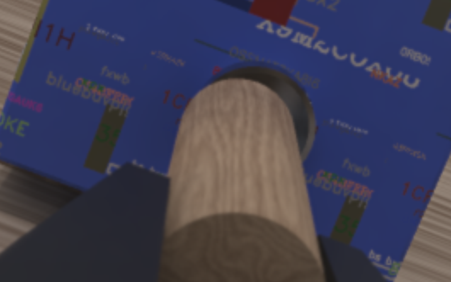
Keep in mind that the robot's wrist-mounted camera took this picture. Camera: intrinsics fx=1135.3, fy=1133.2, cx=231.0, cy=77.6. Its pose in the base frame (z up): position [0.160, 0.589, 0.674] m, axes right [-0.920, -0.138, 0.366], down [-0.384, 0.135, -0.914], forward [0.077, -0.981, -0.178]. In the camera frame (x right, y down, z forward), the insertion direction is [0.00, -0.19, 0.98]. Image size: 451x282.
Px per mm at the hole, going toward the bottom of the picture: 4.3
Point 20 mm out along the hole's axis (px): [255, 149]
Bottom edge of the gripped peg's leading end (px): [236, 191]
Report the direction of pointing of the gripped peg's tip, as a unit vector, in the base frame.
[0.14, -0.99, 0.00]
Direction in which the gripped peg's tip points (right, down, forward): [0.01, -0.18, 0.98]
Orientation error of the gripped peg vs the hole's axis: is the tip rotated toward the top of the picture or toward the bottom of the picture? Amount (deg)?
Down, 0.4°
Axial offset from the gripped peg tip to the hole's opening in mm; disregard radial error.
Can't tell exactly from nearly end-on: probably 9 to 36 mm. A look from the side would settle it.
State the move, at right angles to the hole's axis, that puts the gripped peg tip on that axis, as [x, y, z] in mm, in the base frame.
[-4.2, -0.6, -0.1]
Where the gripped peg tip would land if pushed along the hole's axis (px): [236, 119]
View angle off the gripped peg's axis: 13.4°
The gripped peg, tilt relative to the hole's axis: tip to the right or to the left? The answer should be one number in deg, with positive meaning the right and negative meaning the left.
0.3
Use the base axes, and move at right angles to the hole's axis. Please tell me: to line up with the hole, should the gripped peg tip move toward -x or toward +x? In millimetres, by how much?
-x, 4.2 mm
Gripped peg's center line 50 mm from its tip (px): [235, 204]
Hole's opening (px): [253, 126]
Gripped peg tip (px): [236, 135]
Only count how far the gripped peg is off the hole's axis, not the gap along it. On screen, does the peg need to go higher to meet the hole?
No
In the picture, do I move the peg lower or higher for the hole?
Move it lower in the picture.
